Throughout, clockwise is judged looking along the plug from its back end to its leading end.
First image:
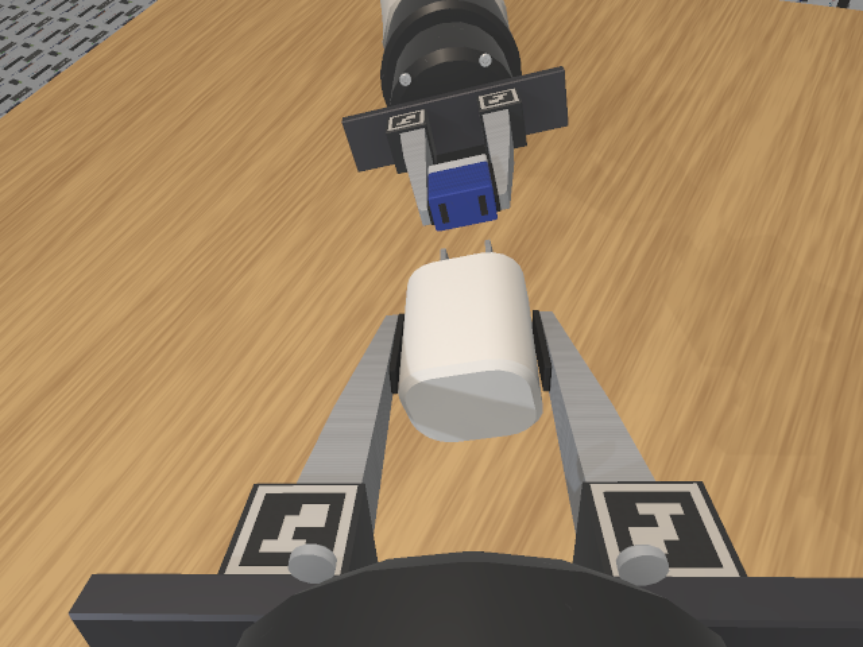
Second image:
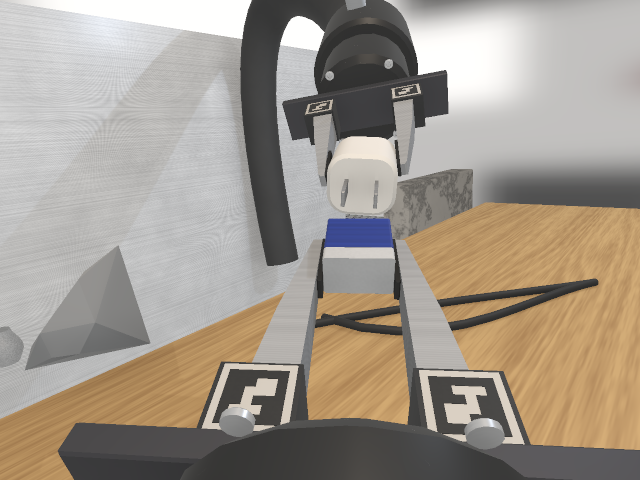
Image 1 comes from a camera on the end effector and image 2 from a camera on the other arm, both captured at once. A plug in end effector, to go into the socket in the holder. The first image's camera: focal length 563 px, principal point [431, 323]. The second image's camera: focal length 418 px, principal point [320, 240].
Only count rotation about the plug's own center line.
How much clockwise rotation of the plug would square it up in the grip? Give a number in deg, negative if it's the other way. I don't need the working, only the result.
11.6
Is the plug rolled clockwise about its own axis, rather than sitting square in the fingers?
no
